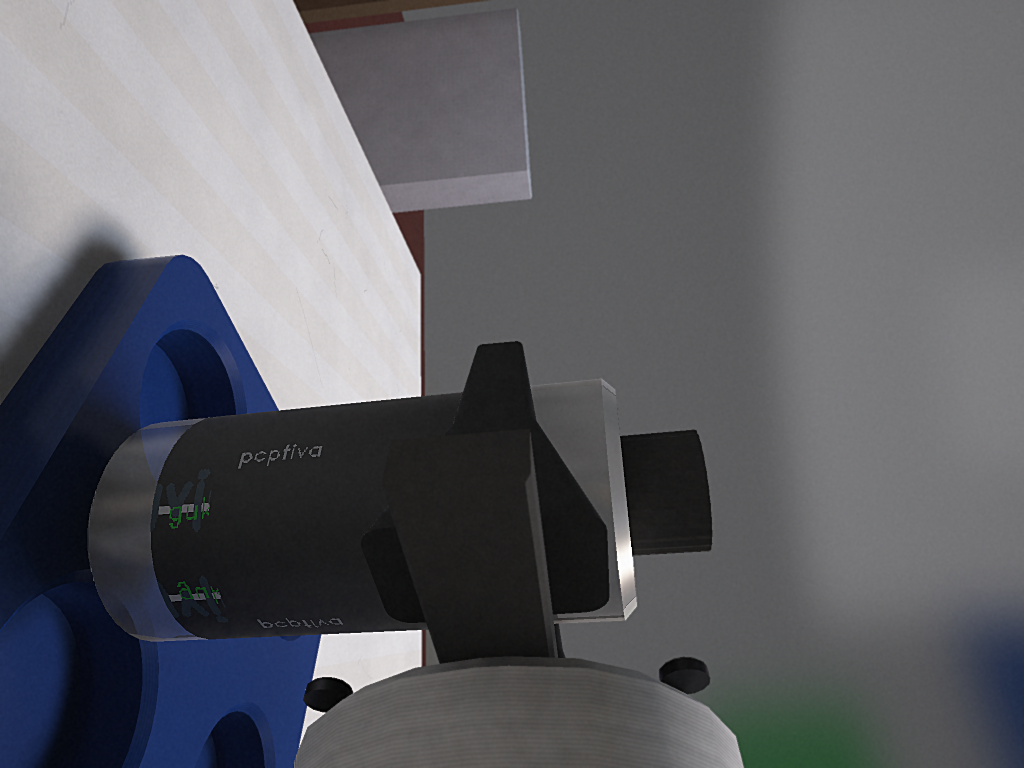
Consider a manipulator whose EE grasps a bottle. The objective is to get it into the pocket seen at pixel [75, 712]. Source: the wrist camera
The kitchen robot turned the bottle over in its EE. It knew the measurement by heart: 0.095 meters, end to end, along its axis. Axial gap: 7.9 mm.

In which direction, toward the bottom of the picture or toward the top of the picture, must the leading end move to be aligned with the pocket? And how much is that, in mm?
29.1 mm down

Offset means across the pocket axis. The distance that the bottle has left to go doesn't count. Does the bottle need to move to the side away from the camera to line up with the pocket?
No

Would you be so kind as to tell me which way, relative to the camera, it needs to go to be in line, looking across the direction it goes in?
Toward the camera

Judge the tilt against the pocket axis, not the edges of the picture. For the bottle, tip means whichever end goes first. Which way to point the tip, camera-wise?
Toward the camera.

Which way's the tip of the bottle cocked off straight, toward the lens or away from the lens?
Away
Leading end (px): x=160, y=528
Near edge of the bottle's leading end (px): x=88, y=519
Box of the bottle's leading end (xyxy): [87, 434, 216, 629]
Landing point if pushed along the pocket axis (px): x=119, y=531
